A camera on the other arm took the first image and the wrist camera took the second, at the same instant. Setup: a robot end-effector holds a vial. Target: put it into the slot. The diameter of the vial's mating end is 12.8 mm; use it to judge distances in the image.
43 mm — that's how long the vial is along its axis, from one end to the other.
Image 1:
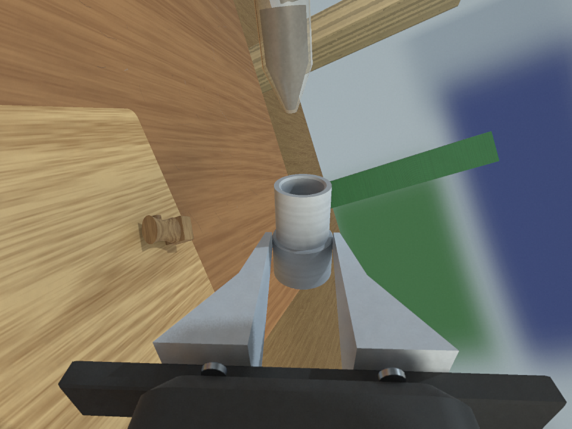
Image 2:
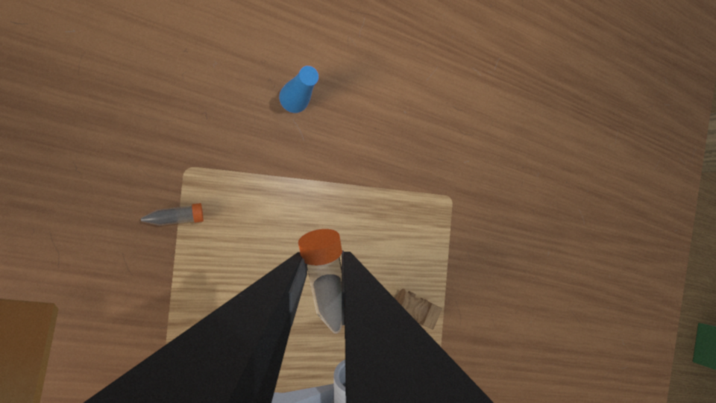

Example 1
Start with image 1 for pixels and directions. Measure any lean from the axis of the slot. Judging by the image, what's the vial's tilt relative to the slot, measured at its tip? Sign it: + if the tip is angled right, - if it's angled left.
3.9°

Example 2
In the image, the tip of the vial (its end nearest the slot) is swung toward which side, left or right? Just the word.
right

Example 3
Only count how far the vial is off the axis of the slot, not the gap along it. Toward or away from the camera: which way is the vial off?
Toward the camera

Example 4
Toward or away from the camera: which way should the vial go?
Away from the camera

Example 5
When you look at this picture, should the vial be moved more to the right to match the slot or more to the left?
right

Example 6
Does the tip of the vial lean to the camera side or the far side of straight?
It leans to the far side, by 7.1°.
